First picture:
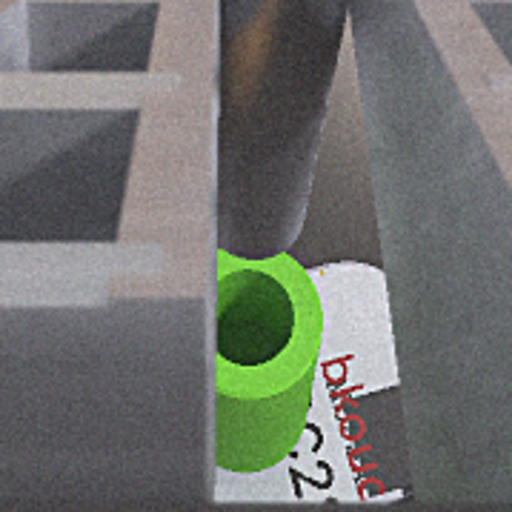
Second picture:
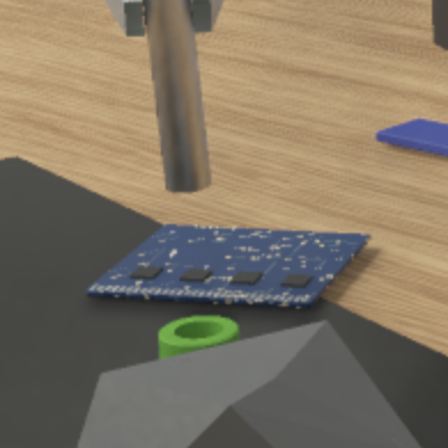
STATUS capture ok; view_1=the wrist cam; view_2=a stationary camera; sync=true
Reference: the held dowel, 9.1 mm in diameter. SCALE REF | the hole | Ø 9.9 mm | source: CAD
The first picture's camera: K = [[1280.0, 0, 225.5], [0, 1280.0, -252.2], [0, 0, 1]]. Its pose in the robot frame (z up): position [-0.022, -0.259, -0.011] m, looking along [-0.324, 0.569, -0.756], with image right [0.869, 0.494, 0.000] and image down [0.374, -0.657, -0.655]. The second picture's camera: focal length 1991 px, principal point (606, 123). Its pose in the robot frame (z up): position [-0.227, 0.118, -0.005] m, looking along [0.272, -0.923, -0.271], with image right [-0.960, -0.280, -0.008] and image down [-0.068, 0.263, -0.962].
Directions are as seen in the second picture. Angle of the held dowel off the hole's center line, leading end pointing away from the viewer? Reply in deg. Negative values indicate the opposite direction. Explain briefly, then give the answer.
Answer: Leading end at (188, 185)
30 mm back along its center line: (171, 40)
If it were straight, that would be at (178, 38)
The difference has a component of 1.9 px toward the viewer
At about 1.15 px/mm, that's 1.9 / 1.15 = 1.7 mm
Its upper end leans asin(1.7 / 30) = 3° that way, so its leading end points away from the viewer
Final answer: 3

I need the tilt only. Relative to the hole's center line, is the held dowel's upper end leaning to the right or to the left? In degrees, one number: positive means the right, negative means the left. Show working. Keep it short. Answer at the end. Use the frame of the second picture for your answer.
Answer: Leading end at (188, 185)
30 mm back along its center line: (171, 40)
If it were straight, that would be at (178, 38)
The difference has a component of 7.3 px to the left
At about 5.28 px/mm, that's 7.3 / 5.28 = 1.4 mm
Its upper end leans asin(1.4 / 30) = 3° that way, so its leading end points to the right
Final answer: -3

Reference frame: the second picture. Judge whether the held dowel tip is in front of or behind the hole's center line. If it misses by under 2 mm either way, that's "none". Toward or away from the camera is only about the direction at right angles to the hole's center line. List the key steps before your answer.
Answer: The second picture: leading end at (188, 185), hole at (198, 329)
The first picture: leading end at (253, 209), hole at (248, 316)
Let g be the gap along the axis, d the offset away from the second picture's camera, and s the offset to the right in the second picture
s ≈ 0.0 mm
In the second picture it looks 28.8 mm out along the axis: 0.93 g + 0.36 d = 28.8
In the first picture it looks 8.7 mm out along the axis: 0.29 g - 0.96 d - 0.04 s = 8.7
Solving: g = 30.9 mm, d = 0.3 mm
Final answer: none

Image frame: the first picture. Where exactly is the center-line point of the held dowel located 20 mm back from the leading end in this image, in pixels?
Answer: (269, 97)

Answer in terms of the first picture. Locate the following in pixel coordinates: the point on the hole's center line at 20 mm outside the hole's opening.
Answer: (251, 249)

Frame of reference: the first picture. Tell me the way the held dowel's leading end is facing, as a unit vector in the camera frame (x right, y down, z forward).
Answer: [-0.05, 0.69, 0.72]

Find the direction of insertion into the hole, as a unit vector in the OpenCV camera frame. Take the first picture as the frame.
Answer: [0.00, 0.65, 0.76]

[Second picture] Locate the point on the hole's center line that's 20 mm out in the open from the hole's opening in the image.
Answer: (192, 236)

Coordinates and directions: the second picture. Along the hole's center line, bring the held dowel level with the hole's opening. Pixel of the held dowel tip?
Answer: (198, 329)

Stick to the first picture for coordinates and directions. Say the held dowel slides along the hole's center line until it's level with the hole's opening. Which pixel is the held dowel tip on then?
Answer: (248, 319)

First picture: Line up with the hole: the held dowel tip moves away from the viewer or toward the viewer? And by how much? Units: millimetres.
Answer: 0.3 mm away

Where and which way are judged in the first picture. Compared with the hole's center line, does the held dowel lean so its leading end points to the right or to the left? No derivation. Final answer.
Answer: Left

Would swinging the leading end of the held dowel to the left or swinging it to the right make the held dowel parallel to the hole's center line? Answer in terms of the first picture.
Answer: Right
